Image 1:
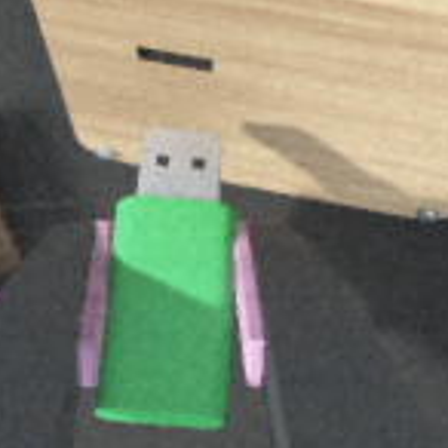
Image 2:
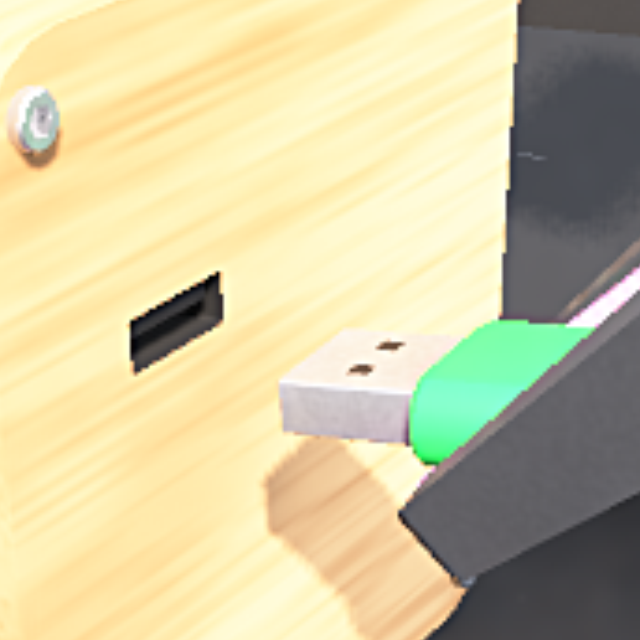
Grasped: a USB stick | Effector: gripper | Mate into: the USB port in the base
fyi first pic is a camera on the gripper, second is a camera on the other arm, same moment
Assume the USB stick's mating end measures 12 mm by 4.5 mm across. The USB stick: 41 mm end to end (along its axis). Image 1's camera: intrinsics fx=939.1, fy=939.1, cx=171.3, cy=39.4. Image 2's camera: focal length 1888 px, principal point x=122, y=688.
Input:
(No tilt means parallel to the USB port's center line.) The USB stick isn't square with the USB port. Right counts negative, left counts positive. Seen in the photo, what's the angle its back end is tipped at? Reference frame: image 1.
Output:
-7°
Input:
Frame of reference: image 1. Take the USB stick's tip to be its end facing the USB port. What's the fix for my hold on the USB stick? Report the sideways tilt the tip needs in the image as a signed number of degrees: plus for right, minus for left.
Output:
7°
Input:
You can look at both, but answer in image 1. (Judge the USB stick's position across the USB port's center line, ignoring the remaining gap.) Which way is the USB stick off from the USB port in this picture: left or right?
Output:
right
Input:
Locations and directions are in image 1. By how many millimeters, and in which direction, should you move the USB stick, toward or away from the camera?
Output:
3.4 mm toward the camera
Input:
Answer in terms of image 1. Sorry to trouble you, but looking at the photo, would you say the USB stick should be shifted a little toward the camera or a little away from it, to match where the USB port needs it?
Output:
toward
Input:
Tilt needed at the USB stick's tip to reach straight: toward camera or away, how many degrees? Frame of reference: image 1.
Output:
Toward, 7°
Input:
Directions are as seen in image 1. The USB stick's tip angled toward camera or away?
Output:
away
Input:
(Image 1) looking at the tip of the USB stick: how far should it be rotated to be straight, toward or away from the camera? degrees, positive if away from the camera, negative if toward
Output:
-7°
